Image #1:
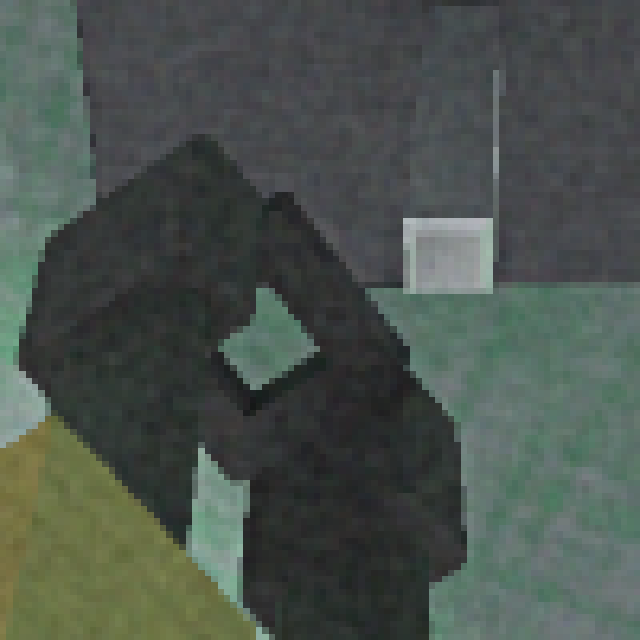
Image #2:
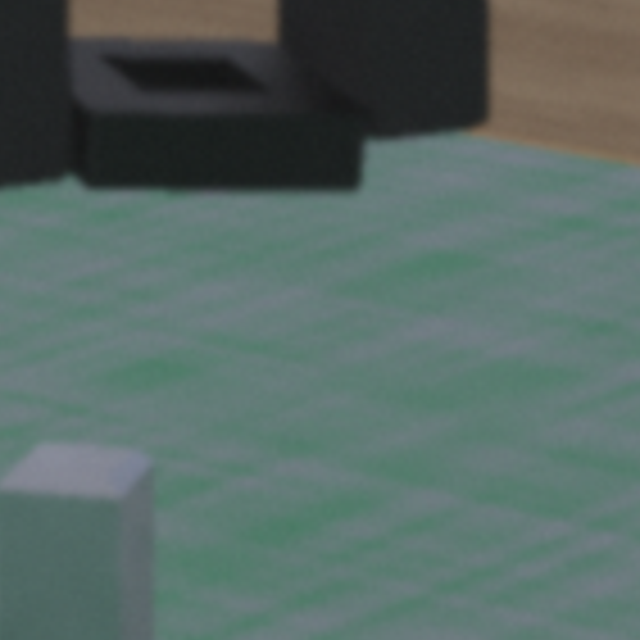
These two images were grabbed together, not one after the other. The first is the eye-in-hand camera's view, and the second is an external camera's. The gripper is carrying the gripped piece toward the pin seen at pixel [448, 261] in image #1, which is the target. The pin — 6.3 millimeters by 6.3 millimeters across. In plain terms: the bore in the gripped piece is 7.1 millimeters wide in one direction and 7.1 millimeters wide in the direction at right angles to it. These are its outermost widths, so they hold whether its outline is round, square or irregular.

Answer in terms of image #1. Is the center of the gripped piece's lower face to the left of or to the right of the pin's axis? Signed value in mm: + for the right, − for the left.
-12.1
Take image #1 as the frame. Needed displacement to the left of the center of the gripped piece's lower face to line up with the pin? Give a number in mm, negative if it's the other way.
-12.1
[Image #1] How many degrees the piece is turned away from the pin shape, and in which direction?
34° counterclockwise
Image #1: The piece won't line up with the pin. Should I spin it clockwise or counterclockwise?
Spin it 34° clockwise.
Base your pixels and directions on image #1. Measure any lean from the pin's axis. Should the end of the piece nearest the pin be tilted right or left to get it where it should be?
left
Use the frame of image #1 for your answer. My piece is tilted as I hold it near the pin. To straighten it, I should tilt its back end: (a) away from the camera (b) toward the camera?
a
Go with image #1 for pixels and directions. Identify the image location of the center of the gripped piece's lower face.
(263, 325)
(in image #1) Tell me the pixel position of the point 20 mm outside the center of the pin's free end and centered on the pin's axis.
(437, 411)
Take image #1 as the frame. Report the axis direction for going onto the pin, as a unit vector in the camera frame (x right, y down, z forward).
[0.10, -0.46, 0.88]
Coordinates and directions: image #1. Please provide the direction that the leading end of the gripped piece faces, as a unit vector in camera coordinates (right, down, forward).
[0.11, -0.37, 0.92]
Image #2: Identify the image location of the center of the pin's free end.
(74, 459)
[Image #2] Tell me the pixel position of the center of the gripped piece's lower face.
(177, 153)
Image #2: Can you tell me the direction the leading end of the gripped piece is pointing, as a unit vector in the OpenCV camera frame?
[-0.10, 0.97, 0.21]
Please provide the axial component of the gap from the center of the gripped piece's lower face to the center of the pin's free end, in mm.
12.5 mm
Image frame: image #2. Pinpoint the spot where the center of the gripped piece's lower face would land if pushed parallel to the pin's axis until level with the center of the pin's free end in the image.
(178, 394)
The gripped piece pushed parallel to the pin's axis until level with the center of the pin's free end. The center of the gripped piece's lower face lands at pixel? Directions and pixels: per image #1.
(282, 238)
